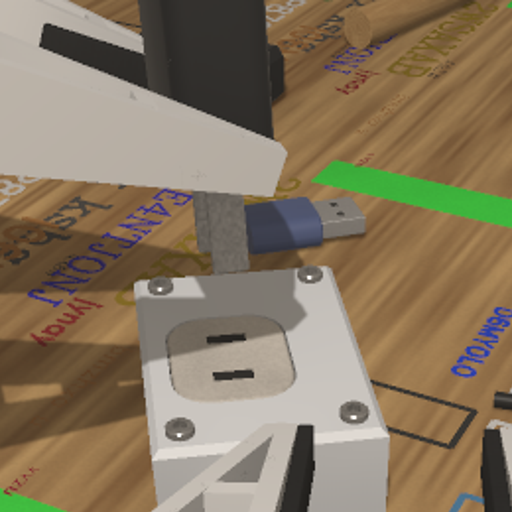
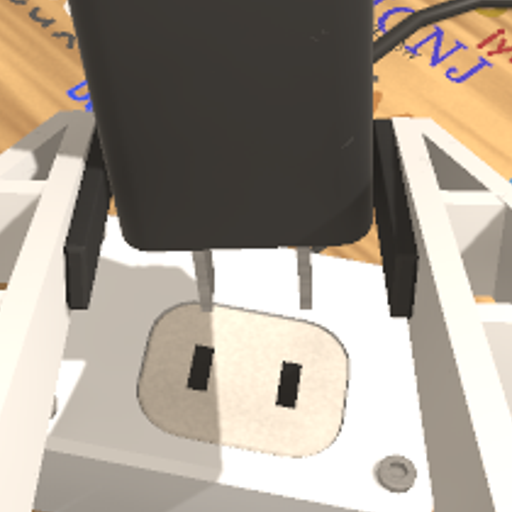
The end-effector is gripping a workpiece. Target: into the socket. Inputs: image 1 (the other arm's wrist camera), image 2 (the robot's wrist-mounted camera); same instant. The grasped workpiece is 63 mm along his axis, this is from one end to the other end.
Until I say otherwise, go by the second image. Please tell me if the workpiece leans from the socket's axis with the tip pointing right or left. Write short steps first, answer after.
Tip at (257, 292)
30 mm back along its center line: (239, 131)
If it were straight, that would be at (288, 133)
The difference has a component of 48.8 px left
At about 8.93 px/mm, that's 48.8 / 8.93 = 5.5 mm
Its upper end leans asin(5.5 / 30) = 11° that way, so its tip points right
So: right

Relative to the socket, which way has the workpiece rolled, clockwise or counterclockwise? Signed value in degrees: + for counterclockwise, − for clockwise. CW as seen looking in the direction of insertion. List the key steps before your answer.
Across its tip, its midline runs from (202, 294) to (312, 291)
Matched to the socket, that would run from (203, 288) to (311, 296)
So it's rolled about 7° counterclockwise
So: 7

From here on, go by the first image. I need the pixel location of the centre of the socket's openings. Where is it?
(229, 356)

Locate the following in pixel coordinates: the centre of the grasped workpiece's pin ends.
(223, 261)

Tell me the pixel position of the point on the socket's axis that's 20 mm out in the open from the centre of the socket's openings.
(223, 262)

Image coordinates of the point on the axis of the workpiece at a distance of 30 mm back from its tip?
(206, 83)

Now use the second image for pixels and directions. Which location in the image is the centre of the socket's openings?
(244, 376)

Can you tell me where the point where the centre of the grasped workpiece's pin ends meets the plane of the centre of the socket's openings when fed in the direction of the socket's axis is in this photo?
(240, 375)

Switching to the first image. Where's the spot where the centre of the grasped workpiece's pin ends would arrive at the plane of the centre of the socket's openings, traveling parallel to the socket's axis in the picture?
(229, 354)

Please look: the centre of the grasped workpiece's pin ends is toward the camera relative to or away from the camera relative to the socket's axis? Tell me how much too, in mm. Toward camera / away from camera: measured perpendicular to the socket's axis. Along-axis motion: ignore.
away, 0.5 mm

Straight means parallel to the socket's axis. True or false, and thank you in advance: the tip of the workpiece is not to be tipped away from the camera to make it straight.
False

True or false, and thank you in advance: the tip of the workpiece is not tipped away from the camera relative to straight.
True
